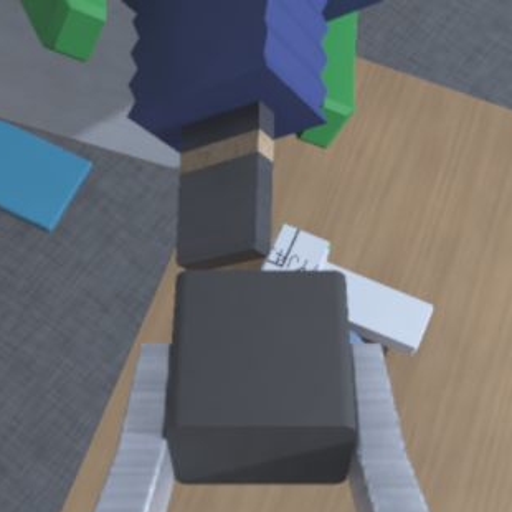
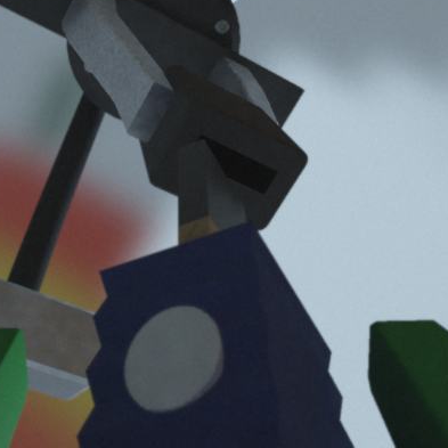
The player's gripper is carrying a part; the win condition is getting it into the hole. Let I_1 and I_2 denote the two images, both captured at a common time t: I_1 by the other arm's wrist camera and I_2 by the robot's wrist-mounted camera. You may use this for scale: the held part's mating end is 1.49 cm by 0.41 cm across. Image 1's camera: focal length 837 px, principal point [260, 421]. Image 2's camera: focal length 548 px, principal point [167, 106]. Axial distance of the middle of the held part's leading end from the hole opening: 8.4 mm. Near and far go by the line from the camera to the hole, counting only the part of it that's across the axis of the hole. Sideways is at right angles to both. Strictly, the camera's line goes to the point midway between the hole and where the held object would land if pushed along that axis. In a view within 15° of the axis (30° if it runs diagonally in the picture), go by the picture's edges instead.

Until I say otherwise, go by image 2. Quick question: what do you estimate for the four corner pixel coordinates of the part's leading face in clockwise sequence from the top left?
[179, 148], [203, 139], [242, 202], [219, 210]
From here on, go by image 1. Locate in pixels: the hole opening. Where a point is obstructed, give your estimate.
[260, 308]
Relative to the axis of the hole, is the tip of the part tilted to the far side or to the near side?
far side
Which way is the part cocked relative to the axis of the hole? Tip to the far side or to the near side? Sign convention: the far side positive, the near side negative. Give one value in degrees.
20
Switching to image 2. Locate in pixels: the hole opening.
[233, 165]
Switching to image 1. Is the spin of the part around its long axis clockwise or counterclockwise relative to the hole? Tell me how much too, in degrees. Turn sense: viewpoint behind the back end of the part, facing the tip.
33° clockwise
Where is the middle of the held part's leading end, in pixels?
[222, 261]
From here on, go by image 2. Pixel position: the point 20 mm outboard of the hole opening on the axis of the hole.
[271, 225]
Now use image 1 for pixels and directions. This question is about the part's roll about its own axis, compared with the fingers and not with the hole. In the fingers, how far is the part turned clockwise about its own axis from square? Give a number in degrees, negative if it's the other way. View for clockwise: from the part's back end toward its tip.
-24
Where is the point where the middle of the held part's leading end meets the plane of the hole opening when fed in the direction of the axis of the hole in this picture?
[220, 305]
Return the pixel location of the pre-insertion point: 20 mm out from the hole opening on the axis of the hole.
[260, 208]
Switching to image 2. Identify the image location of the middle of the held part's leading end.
[211, 176]
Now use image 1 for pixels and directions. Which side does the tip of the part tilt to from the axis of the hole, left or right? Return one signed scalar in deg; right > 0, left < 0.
-1
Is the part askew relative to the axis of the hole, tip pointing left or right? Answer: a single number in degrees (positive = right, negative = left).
-1
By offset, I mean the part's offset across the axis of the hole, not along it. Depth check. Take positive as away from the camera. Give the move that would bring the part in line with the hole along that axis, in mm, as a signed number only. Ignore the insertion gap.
+1
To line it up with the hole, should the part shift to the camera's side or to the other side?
the other side
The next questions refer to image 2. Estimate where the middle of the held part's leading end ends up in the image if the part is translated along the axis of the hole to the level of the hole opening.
[201, 155]
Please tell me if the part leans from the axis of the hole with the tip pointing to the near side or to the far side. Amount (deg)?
12° to the near side
